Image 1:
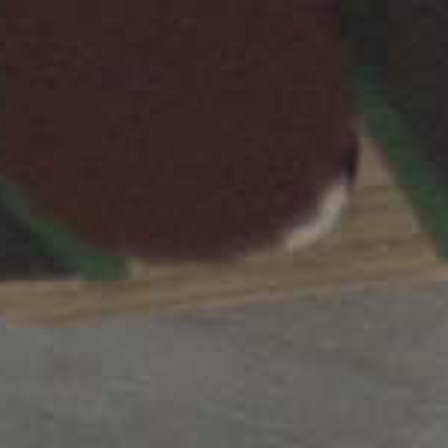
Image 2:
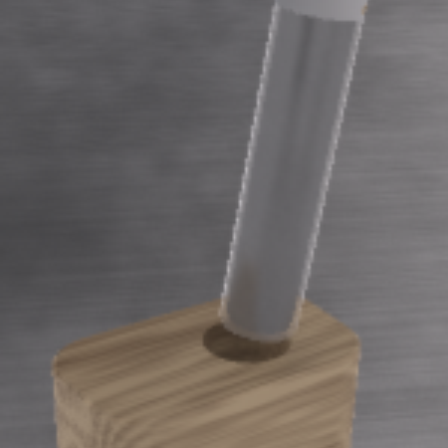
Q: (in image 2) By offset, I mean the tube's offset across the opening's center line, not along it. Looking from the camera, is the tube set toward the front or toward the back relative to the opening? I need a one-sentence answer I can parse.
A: It is set toward the front.
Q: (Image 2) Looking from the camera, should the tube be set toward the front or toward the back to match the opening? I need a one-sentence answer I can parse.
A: It should be set toward the back.
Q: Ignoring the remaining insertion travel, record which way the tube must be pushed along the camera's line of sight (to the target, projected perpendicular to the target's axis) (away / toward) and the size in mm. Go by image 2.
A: Away, 2 mm
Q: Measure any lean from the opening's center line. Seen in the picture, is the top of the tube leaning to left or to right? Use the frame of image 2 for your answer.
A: right
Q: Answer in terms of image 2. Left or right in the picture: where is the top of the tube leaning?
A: Right
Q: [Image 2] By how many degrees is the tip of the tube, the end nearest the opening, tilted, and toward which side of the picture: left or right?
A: 8° to the left
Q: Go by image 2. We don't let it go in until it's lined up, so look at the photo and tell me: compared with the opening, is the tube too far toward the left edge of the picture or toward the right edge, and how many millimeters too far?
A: Toward the right edge, 1 mm
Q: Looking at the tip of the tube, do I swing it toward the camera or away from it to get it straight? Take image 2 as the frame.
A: Away
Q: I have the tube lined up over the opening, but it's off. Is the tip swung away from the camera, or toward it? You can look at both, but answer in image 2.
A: Toward the camera.
